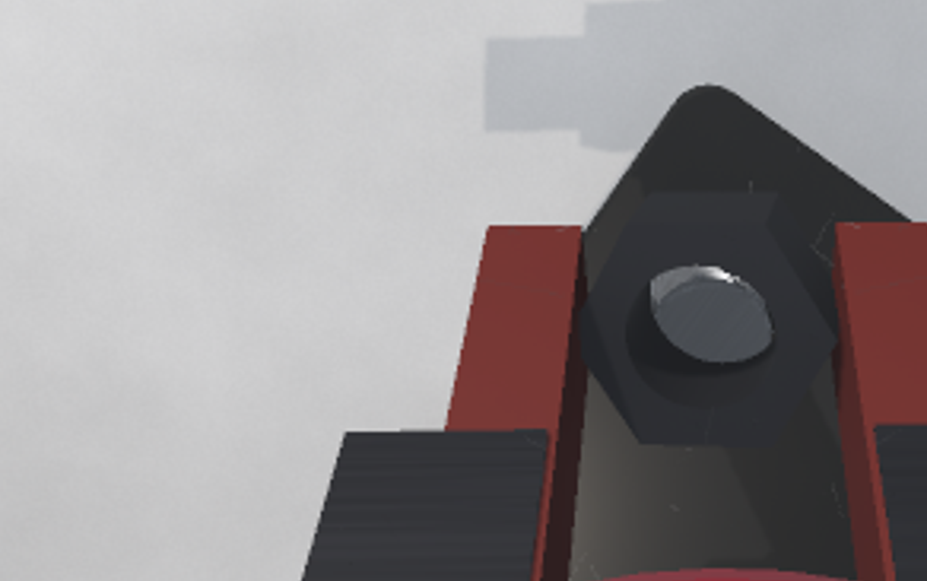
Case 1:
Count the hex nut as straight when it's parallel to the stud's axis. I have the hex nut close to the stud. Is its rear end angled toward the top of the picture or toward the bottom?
Bottom

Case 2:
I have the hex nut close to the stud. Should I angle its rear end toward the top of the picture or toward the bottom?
Top

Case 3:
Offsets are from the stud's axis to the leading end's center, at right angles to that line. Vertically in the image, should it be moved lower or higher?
Lower

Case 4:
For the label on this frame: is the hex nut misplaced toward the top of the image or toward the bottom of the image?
Top

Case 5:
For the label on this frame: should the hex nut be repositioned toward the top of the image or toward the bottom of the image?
Bottom

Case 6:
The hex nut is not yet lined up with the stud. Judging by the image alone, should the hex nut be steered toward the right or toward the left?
Toward the left

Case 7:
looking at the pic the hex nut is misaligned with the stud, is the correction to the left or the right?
to the left

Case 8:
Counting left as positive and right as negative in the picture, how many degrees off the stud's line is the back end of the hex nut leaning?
11°

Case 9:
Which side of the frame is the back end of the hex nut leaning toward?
Left
